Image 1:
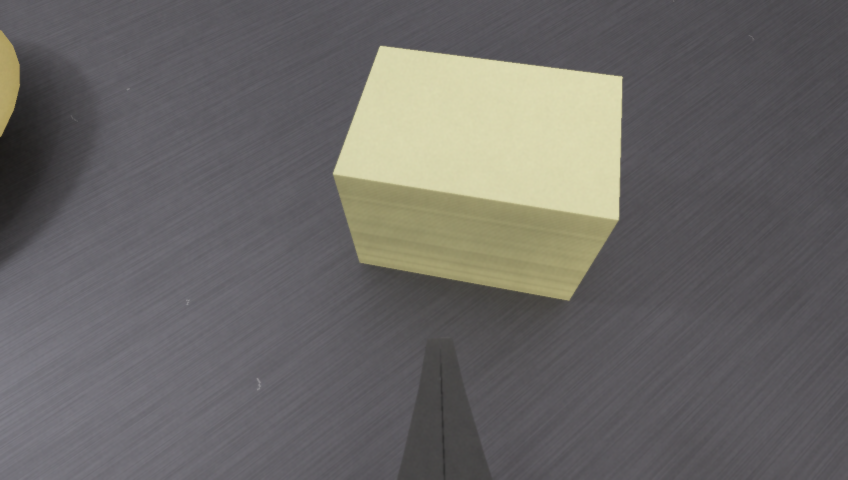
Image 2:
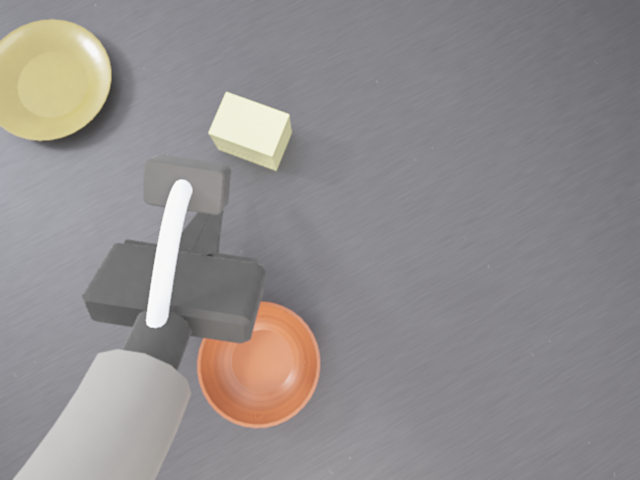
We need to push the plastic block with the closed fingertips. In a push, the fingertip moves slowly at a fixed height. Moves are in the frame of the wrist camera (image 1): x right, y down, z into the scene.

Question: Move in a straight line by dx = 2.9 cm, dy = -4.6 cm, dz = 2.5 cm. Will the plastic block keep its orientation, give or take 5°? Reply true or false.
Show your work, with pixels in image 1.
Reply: The push goes from (439, 351) to (545, 157).
In image 1, it goes mostly up.
The center of mass is at (478, 178). Projected to the push's height, it's at (484, 133).
The push's line passes right of the center of mass.
Pushing up, right of the center of mass, turns it counterclockwise.
Answer: false

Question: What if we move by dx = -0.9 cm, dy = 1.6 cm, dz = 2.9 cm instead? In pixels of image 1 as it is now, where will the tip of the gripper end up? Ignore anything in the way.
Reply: (403, 387)

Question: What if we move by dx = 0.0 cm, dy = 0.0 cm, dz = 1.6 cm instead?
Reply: (437, 336)

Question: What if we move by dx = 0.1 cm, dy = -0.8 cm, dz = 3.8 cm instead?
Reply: (439, 294)

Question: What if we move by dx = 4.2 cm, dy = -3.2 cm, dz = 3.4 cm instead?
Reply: (584, 213)
